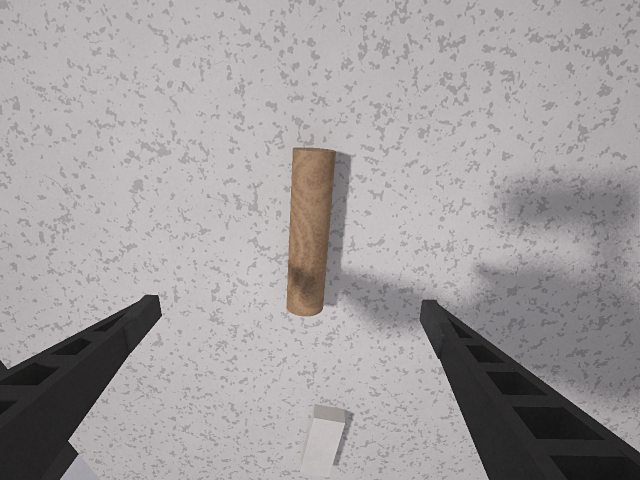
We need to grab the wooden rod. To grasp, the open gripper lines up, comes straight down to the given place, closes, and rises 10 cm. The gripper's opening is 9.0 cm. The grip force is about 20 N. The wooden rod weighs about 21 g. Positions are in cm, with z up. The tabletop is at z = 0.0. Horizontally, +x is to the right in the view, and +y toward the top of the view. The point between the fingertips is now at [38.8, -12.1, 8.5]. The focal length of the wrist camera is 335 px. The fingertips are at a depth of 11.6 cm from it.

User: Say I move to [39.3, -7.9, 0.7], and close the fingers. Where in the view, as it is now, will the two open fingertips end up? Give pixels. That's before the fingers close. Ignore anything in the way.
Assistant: [225, 156] and [397, 159]

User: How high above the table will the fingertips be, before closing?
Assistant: 0.7 cm

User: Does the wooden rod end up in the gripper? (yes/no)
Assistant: yes
